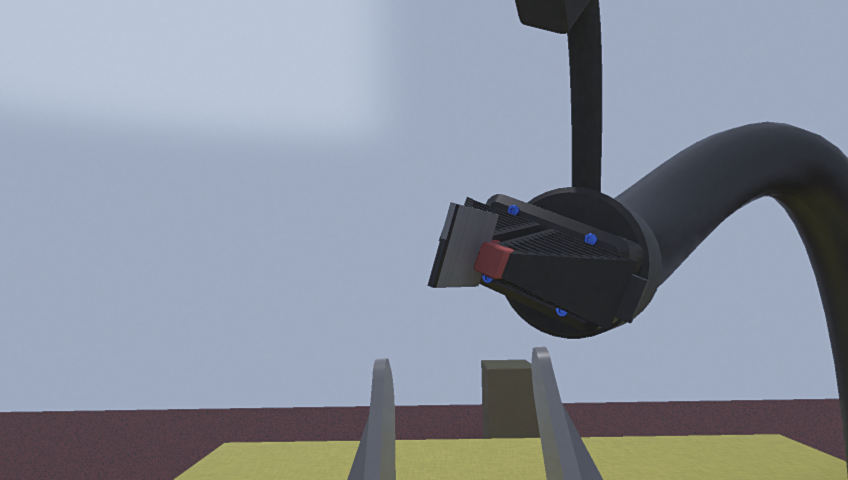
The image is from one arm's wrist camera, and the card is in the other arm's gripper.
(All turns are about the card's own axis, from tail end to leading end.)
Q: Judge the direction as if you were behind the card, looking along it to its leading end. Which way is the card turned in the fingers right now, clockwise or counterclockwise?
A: clockwise
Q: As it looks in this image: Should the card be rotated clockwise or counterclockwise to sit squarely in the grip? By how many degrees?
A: clockwise, 5°
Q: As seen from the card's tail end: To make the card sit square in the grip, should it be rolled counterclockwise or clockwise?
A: counterclockwise
